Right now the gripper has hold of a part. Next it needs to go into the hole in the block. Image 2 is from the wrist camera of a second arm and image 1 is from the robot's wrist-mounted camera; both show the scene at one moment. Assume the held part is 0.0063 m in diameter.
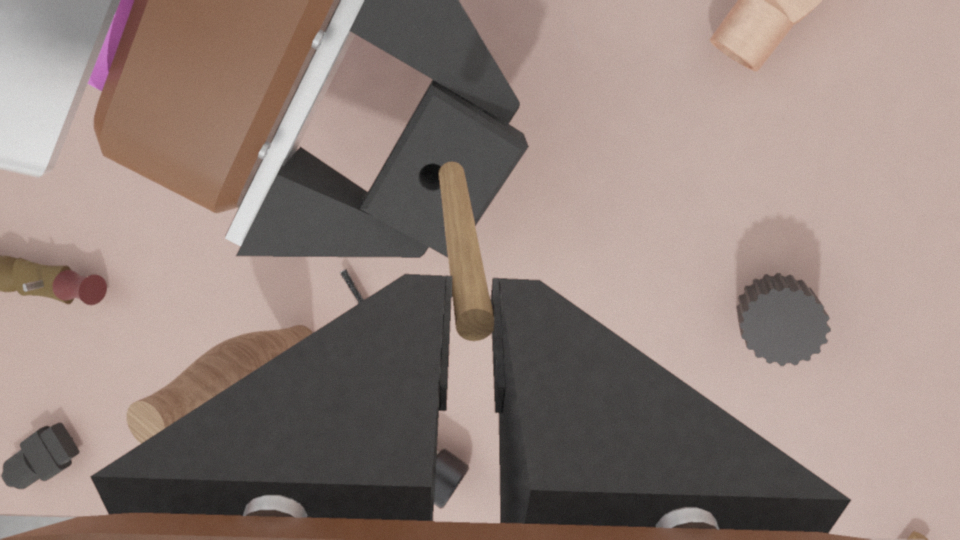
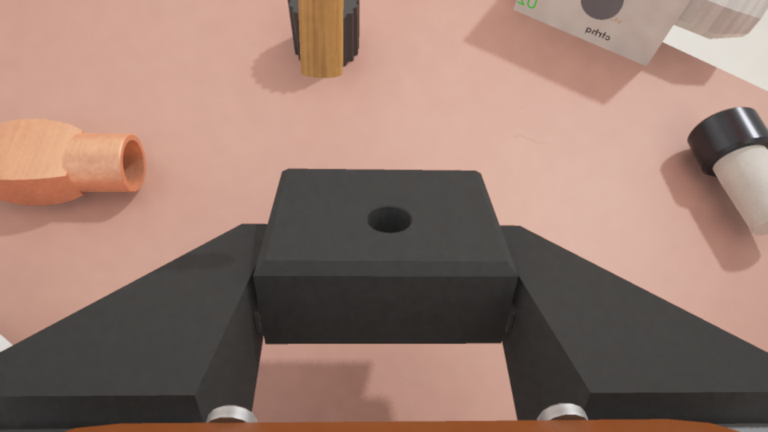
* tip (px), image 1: (451, 173)
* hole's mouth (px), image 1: (432, 177)
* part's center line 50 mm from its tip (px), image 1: (467, 274)
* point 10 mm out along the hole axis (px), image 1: (431, 187)
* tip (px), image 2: (321, 72)
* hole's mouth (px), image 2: (389, 218)
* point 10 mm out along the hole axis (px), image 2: (391, 170)
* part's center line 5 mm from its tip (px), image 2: (321, 37)
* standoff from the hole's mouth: 0.0266 m
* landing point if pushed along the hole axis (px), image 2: (328, 216)
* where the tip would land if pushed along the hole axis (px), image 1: (453, 146)
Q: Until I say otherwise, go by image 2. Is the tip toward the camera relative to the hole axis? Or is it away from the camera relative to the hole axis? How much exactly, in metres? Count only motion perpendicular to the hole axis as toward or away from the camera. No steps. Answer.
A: away, 0.0007 m
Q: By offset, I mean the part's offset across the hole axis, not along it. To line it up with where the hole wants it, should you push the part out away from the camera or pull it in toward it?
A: Pull in
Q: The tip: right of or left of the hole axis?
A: left
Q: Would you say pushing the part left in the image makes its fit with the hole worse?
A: Yes
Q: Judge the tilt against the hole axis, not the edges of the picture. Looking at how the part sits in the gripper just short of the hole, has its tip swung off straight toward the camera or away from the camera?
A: Its tip has swung 6° toward the camera.
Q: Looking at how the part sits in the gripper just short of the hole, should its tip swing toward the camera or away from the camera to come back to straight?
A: Its tip should swing 6° away from the camera.
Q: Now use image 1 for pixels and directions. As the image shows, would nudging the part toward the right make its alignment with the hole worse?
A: Yes
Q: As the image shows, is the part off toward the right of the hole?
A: Yes
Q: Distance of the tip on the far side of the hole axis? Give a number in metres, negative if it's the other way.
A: -0.0098
